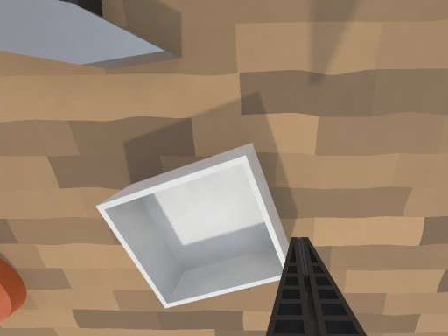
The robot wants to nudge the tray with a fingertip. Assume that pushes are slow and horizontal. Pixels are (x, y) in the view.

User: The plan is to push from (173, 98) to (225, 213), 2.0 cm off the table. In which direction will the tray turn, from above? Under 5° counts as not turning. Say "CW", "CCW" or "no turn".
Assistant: CW
